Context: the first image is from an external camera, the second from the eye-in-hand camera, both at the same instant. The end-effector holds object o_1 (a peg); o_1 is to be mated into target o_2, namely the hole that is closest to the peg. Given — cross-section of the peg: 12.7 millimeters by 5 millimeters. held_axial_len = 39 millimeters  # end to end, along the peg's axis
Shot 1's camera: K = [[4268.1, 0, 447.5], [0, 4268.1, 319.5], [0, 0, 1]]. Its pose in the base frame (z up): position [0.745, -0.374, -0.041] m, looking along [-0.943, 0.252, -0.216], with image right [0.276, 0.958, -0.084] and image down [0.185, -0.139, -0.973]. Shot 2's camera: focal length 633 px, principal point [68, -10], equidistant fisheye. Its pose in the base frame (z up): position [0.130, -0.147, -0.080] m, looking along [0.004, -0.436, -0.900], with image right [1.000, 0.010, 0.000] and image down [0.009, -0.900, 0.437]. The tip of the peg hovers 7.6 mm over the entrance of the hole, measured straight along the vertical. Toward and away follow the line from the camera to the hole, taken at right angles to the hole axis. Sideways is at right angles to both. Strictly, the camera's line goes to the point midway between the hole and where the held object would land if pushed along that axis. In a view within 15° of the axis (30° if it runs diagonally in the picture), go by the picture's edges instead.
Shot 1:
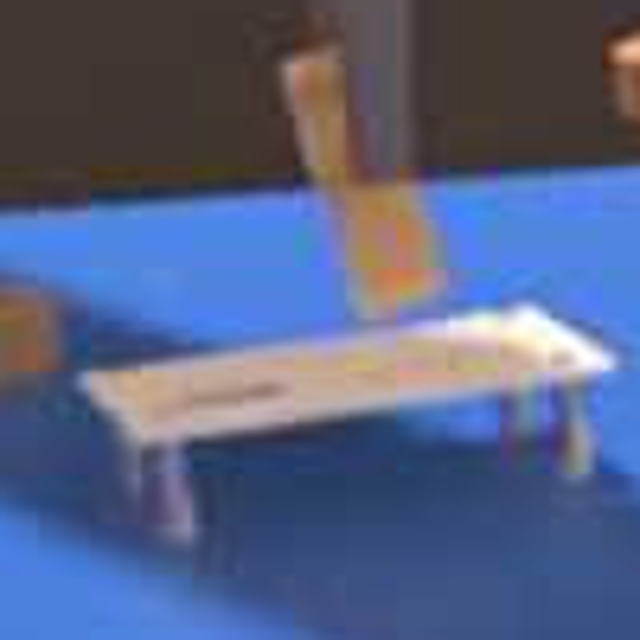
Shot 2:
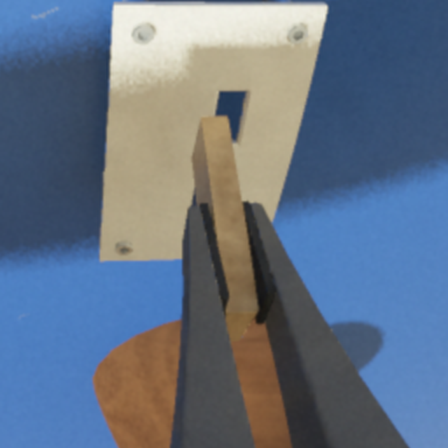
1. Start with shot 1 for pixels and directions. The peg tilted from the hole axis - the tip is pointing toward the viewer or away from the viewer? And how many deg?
Away, 1°
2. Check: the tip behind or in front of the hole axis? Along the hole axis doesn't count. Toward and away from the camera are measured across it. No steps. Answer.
Behind
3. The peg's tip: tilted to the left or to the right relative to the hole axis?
Right
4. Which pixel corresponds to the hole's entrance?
[407, 366]
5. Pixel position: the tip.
[404, 306]
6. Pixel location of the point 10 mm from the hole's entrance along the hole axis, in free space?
[401, 298]
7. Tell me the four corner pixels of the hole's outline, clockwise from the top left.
[356, 369], [447, 355], [459, 363], [367, 377]
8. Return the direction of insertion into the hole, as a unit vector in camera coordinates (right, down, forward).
[0.08, 0.97, 0.22]
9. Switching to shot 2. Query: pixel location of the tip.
[208, 137]
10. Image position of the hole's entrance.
[228, 119]
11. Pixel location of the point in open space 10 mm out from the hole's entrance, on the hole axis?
[239, 151]
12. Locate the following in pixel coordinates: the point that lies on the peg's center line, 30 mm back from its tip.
[227, 277]
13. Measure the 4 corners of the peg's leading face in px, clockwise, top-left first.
[200, 115], [227, 115], [216, 156], [191, 157]
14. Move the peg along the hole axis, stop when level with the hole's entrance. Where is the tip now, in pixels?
[201, 113]
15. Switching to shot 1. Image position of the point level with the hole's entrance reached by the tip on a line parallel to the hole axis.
[408, 356]
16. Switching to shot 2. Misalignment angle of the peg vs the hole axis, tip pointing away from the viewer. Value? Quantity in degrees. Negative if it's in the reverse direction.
-11
